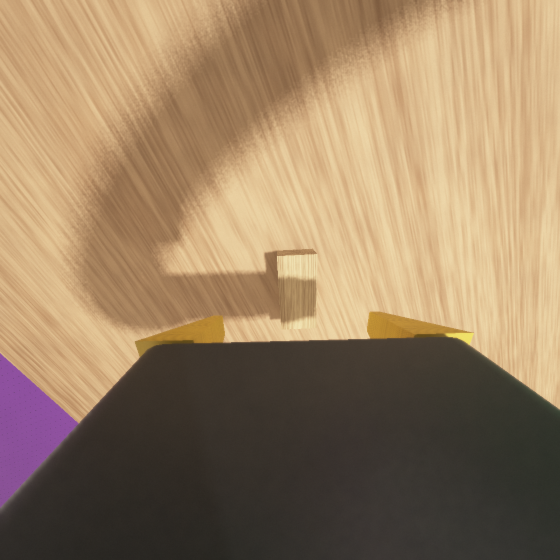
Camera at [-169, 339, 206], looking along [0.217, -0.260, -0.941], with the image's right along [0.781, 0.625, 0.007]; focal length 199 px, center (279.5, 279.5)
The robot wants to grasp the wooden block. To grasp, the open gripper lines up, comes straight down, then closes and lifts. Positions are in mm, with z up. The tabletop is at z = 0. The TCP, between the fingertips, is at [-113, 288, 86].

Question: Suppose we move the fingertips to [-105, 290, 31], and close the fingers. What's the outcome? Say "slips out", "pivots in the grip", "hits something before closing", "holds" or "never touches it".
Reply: never touches it

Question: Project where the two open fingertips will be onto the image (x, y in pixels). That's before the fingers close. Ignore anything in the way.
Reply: [247, 296] and [351, 293]
